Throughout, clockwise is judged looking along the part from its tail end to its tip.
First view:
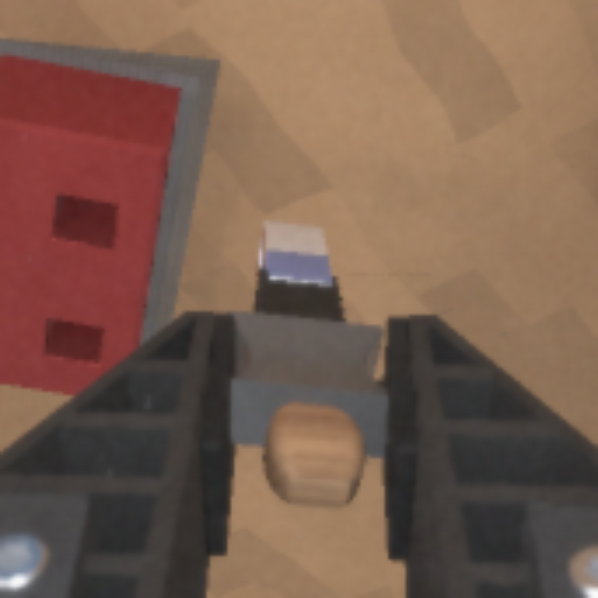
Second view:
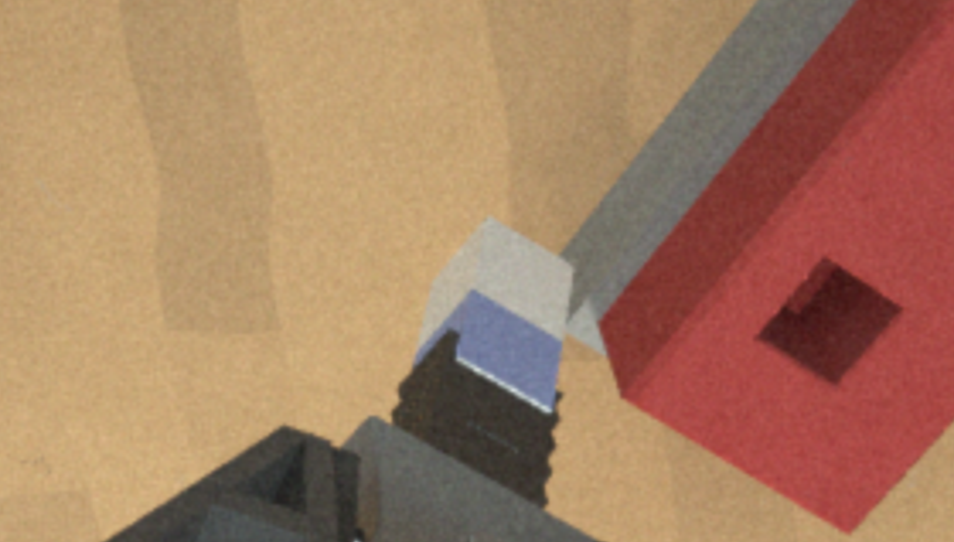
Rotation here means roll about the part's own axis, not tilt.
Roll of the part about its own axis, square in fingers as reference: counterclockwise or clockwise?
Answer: Clockwise
